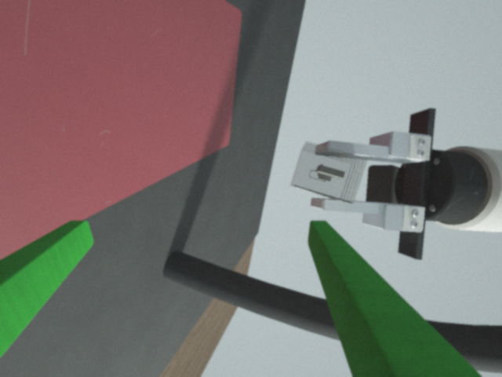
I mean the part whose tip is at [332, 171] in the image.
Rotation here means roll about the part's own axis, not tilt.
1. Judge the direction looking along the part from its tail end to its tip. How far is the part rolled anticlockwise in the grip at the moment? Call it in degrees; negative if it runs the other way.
12
